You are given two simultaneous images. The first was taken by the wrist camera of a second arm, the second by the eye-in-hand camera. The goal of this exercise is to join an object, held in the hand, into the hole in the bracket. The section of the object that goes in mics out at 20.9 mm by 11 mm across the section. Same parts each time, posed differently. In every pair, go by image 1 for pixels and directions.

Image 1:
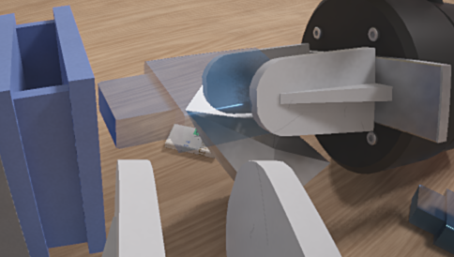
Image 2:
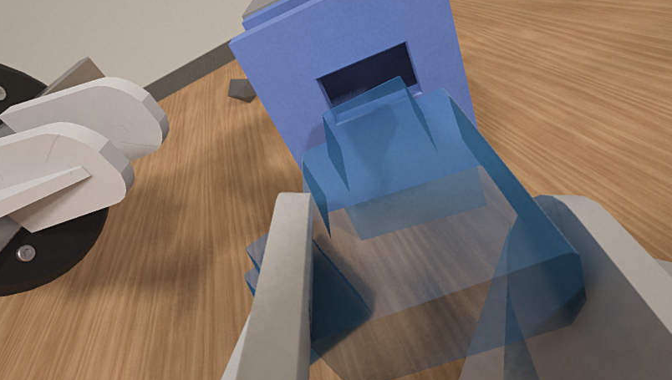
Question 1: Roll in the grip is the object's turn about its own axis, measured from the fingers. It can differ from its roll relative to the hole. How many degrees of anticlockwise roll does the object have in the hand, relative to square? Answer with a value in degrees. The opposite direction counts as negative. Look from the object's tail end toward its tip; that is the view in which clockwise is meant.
27
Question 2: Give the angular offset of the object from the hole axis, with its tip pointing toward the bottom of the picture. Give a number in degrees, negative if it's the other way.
3
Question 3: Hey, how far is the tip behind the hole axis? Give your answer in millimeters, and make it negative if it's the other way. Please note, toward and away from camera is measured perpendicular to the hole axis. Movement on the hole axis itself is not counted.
0.4
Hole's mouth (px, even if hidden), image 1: (85, 103)

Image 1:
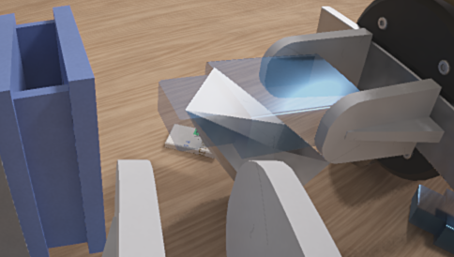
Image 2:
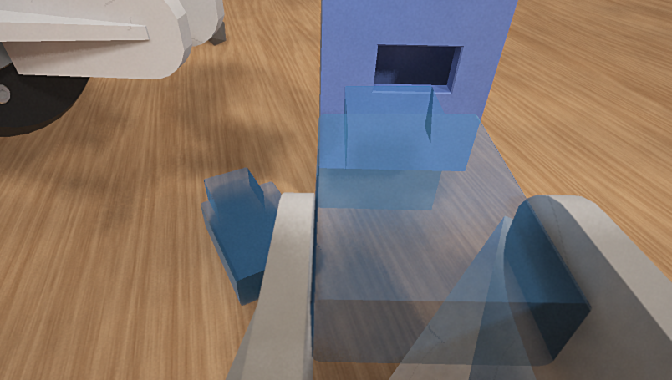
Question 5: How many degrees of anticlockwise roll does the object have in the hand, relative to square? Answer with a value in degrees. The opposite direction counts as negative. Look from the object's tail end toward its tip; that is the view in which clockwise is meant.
0
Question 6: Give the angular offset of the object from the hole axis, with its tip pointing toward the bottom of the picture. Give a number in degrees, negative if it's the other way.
0
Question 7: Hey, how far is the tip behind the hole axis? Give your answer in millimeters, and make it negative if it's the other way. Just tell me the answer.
-9.3
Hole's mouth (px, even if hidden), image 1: (85, 103)

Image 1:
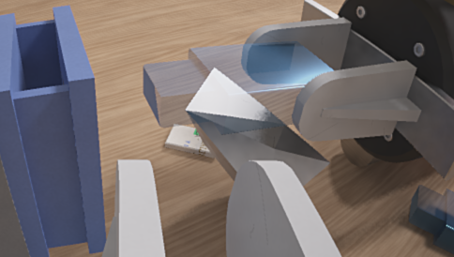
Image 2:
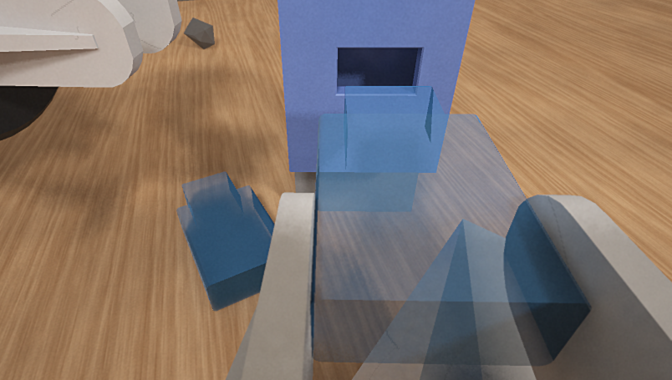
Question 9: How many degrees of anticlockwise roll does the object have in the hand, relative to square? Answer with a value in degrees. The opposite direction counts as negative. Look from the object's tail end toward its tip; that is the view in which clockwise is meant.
0
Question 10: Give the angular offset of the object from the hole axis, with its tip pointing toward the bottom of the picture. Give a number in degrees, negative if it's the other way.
0
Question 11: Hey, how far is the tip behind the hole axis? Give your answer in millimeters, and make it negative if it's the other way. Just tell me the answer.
0.0
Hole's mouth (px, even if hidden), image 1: (85, 103)

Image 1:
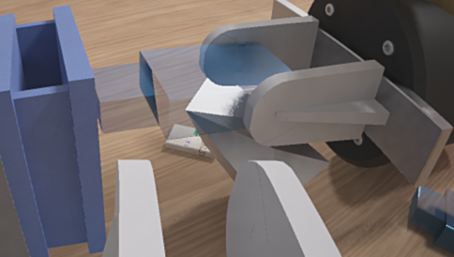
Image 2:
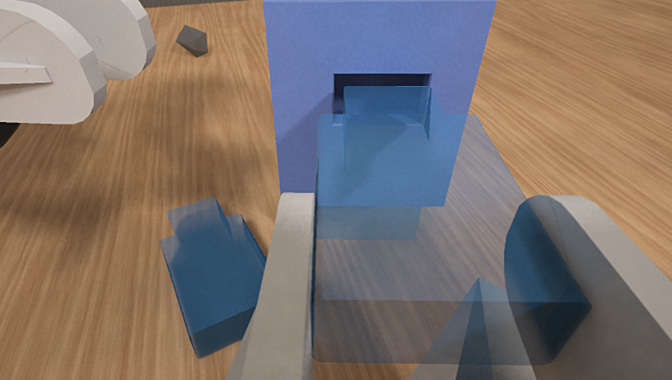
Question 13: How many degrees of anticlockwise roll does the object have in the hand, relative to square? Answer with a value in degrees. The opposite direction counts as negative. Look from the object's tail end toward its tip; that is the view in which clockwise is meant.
0
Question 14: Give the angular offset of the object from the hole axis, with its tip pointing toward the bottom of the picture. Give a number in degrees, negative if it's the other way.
0
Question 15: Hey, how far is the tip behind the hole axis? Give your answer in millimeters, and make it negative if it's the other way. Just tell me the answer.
0.6
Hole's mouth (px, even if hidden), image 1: (85, 103)

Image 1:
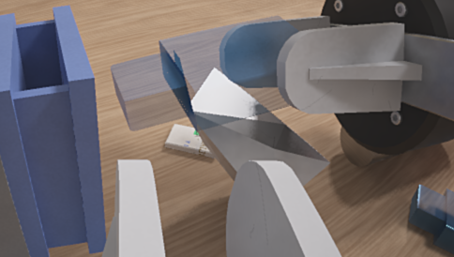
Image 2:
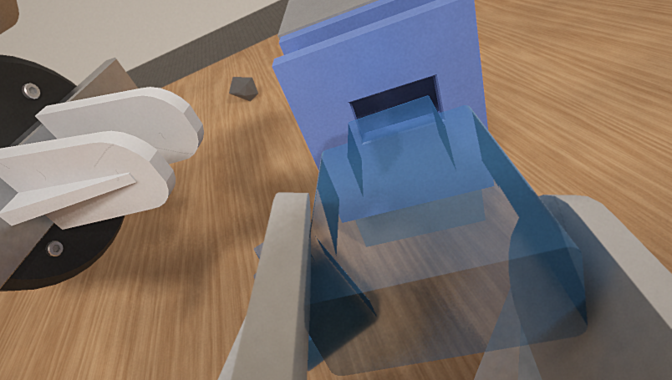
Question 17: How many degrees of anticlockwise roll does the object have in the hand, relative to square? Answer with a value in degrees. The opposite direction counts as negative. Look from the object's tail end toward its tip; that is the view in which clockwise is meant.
21
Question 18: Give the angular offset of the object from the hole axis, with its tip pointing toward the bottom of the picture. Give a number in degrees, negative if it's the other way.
7
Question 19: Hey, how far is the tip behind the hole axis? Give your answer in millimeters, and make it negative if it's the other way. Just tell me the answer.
-2.6
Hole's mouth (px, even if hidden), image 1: (85, 103)
